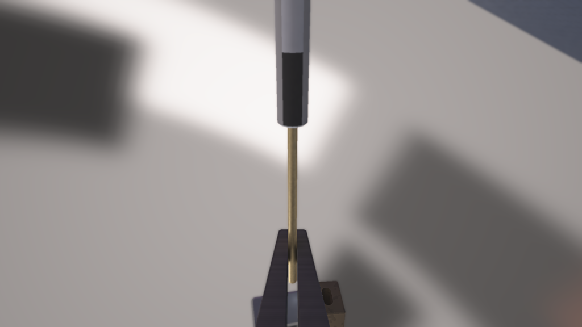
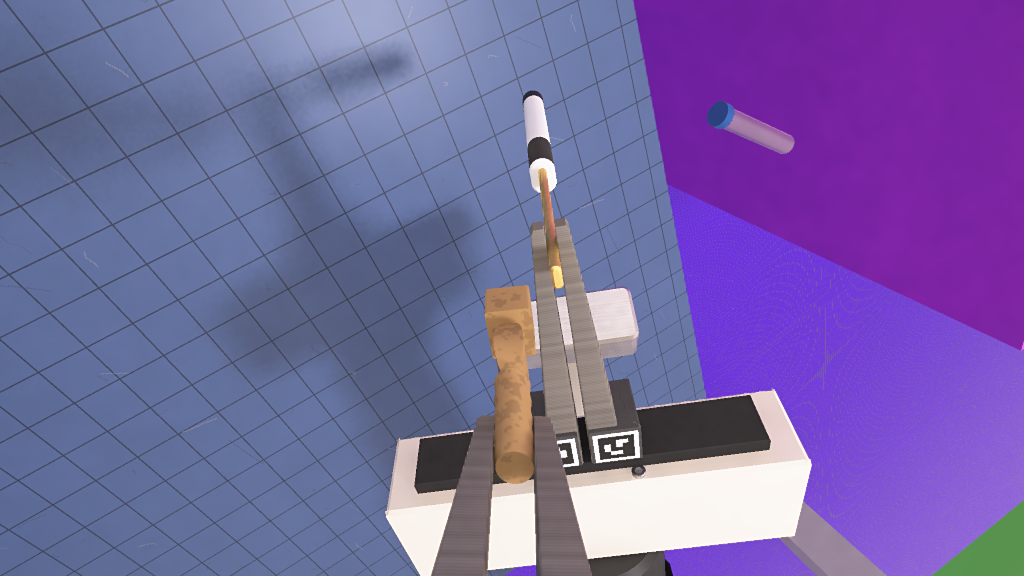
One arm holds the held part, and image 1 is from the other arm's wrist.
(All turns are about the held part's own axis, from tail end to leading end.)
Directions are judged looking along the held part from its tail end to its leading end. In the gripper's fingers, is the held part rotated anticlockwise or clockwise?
anticlockwise
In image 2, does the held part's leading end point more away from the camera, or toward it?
away
